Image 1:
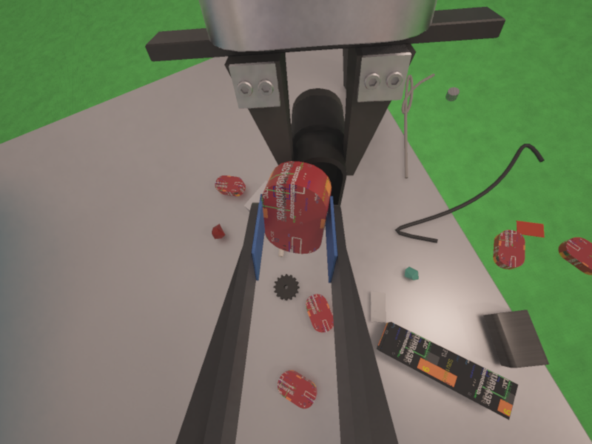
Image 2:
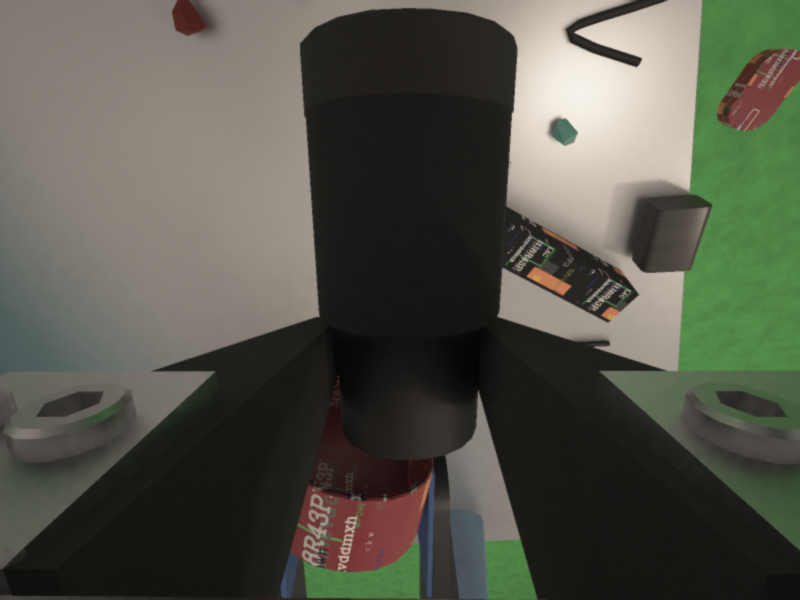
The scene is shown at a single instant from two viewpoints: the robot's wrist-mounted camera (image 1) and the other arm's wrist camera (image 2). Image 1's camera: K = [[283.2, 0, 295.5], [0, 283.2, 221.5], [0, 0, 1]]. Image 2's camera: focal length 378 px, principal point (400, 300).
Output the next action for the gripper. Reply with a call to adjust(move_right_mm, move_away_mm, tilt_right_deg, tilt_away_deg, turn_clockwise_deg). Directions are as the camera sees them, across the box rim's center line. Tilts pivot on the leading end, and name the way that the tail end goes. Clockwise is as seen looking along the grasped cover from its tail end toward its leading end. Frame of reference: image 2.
adjust(9.9, -0.2, 11, 0, 0)
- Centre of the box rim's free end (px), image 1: (318, 193)
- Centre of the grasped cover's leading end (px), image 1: (299, 201)
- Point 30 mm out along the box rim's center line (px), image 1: (319, 237)
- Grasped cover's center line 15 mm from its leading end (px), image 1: (293, 222)
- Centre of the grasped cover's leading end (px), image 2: (361, 414)
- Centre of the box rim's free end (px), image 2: (403, 390)
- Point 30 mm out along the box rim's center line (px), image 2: (404, 498)
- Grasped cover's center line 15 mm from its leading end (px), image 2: (351, 467)
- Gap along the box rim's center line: 6 mm
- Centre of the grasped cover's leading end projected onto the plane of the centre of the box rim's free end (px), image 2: (360, 391)
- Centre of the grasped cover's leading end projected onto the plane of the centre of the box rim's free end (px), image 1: (299, 193)
